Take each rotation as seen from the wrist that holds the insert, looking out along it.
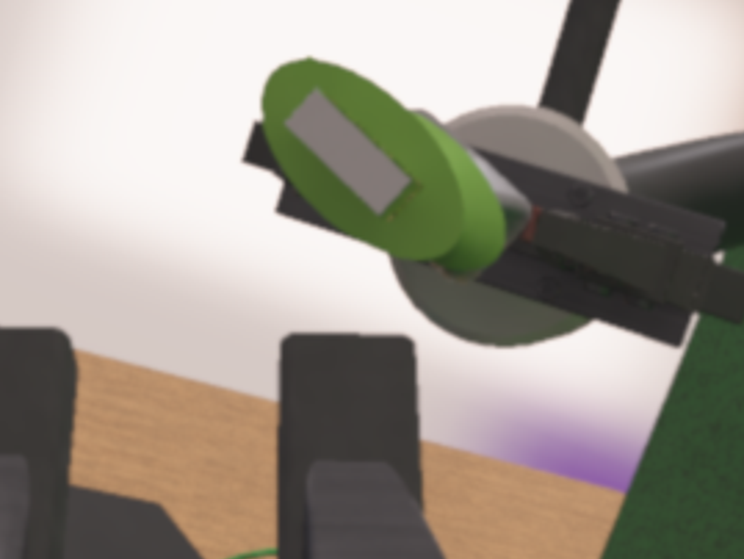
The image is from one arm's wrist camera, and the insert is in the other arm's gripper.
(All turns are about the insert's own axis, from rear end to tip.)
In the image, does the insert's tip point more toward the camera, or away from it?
Toward
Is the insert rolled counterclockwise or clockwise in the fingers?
Counterclockwise
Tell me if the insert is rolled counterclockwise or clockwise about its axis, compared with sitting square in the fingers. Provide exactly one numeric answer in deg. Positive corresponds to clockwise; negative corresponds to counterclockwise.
-25
